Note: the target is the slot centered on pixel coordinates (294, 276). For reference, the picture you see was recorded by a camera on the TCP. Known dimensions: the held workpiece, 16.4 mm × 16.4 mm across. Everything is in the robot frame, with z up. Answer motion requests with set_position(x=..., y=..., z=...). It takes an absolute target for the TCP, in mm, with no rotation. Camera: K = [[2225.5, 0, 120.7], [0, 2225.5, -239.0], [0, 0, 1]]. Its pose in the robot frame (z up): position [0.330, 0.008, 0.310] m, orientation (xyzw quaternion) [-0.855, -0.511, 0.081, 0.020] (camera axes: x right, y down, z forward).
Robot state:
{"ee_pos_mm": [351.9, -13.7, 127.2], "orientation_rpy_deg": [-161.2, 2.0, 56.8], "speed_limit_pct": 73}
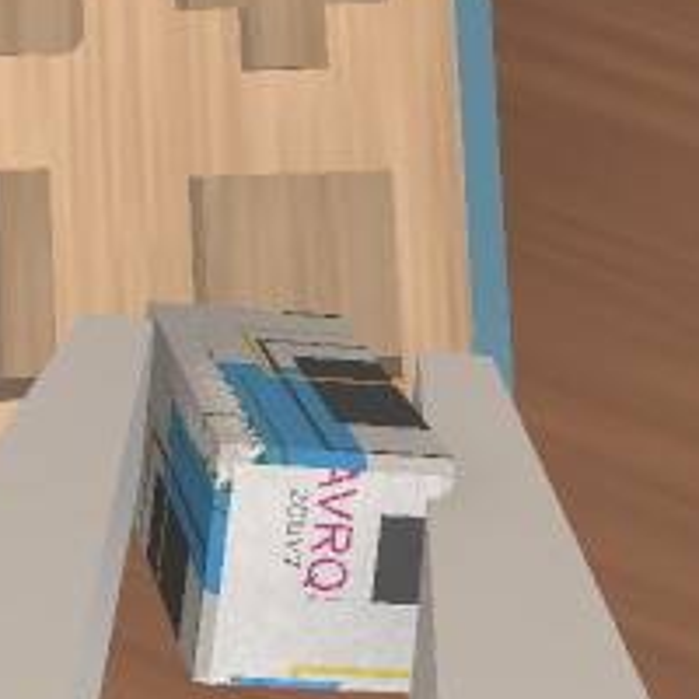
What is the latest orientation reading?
[-161.2, 2.0, 56.8]

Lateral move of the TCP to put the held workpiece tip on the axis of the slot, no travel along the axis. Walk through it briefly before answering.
Now at [351.9, -13.7, 127.2]
Move by [-5.8, 8.6, 0.0]
x: 351.9 - 5.8 = 346.1
y: -13.7 + 8.6 = -5.1
z: 127.2 + 0.0 = 127.2
Final answer: set_position(x=346.1, y=-5.1, z=127.2)
